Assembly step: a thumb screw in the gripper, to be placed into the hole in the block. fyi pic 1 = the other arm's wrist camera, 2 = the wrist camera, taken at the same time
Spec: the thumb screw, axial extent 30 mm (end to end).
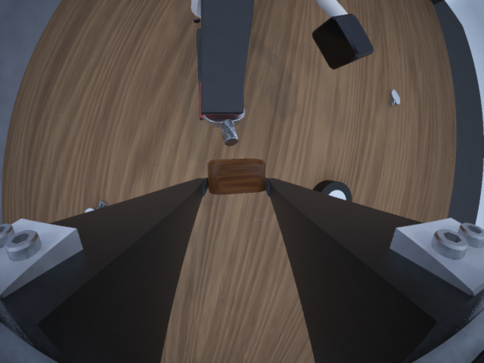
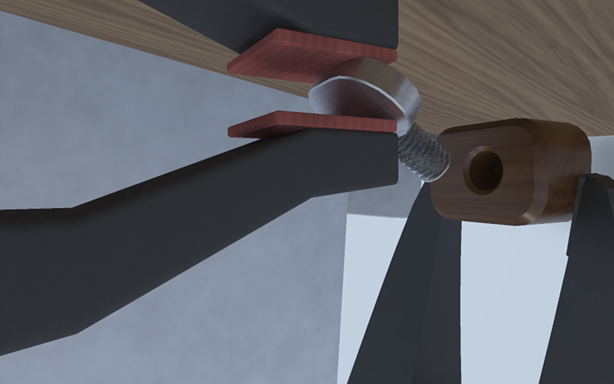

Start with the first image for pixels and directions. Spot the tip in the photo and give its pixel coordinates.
(231, 142)
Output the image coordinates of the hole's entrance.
(238, 159)
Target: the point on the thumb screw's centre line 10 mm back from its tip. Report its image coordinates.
(227, 127)
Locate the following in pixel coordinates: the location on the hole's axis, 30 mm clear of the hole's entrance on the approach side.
(237, 104)
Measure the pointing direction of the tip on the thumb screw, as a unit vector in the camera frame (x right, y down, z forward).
[0.24, 0.90, -0.37]
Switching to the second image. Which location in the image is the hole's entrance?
(482, 170)
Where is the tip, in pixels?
(437, 167)
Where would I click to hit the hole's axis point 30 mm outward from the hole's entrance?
(367, 169)
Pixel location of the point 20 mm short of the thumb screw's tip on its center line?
(367, 108)
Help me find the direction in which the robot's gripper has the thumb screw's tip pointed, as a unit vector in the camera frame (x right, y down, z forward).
[0.77, 0.55, 0.33]
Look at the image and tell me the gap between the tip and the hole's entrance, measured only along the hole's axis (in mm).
9.5
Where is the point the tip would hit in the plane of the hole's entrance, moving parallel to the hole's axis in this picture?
(468, 168)
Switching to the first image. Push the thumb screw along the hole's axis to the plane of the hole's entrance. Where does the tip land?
(231, 159)
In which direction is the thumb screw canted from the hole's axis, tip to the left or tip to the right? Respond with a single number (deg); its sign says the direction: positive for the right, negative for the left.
+12
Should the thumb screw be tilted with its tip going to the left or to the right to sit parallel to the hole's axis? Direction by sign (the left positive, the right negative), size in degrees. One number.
+12
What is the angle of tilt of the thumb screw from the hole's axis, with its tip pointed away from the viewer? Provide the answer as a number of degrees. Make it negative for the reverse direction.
-33
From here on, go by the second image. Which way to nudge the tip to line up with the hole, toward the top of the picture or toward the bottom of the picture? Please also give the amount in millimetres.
0.5 mm down
